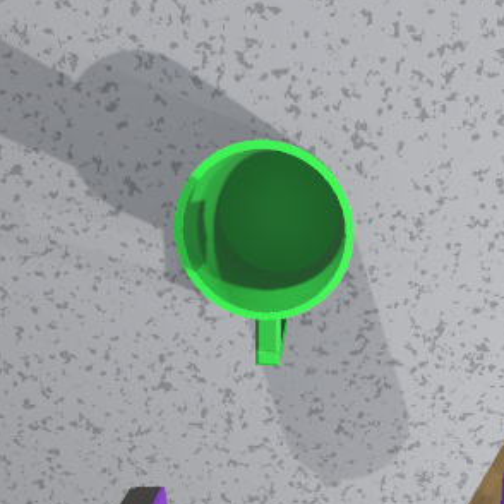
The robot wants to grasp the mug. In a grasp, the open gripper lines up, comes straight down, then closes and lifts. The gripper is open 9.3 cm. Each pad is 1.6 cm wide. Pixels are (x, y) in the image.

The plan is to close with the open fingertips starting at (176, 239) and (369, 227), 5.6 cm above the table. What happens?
It's held firmly, and lifts cleanly.
